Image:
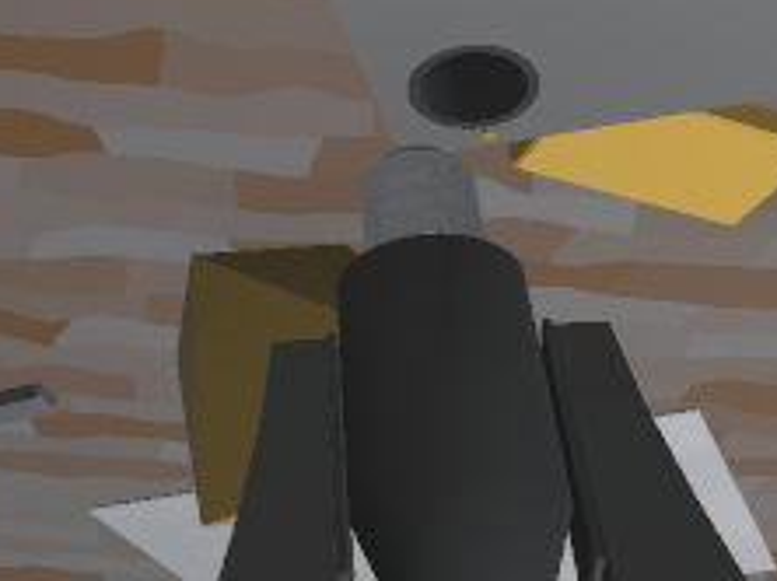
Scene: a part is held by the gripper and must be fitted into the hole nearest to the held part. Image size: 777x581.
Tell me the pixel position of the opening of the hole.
[473, 88]
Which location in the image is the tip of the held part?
[415, 169]
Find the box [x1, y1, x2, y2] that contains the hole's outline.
[418, 52, 528, 121]
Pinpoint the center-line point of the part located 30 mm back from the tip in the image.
[452, 457]
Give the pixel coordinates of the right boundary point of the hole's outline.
[528, 83]
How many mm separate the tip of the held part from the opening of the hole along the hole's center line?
9.3 mm
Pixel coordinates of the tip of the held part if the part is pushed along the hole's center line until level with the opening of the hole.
[409, 102]
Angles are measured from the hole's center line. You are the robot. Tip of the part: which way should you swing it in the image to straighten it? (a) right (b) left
a
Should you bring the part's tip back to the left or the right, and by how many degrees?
The right, 2°
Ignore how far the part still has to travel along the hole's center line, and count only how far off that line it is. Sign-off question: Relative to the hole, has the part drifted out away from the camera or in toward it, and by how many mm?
Out away from the camera, 1.9 mm
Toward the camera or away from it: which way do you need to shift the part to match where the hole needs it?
Toward
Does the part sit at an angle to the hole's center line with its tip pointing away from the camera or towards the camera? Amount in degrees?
Away, 1°
